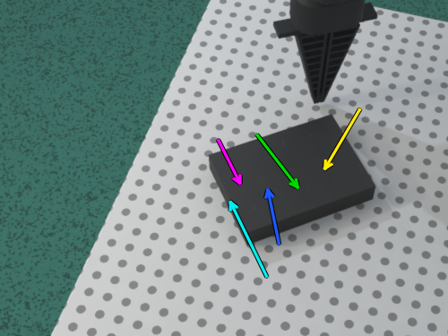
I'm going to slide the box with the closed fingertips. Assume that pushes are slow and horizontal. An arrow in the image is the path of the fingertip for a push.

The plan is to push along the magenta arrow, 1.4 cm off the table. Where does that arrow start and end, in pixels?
From (218, 140) to (240, 183)

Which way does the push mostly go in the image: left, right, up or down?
down

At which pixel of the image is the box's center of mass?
(290, 177)

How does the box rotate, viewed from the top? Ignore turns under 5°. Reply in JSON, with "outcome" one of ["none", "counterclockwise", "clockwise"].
{"outcome": "counterclockwise"}
